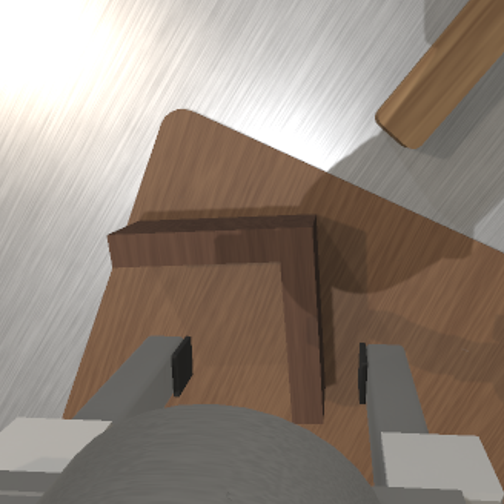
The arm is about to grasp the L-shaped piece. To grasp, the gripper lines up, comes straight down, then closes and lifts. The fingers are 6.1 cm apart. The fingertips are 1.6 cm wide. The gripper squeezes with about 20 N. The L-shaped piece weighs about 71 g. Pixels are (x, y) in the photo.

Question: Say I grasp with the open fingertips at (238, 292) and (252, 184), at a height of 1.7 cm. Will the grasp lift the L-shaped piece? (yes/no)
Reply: yes
